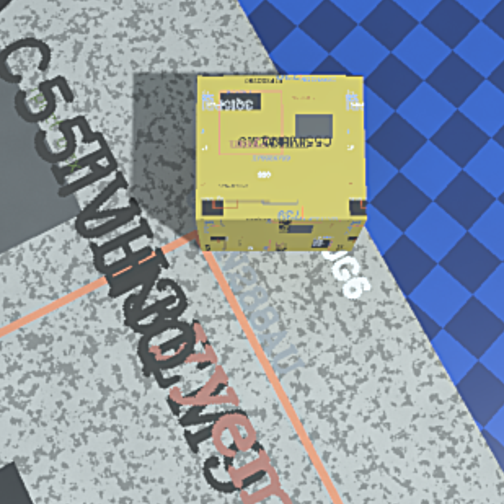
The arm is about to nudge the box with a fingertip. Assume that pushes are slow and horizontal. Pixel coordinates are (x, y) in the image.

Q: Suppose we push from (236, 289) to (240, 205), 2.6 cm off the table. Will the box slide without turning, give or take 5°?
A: No
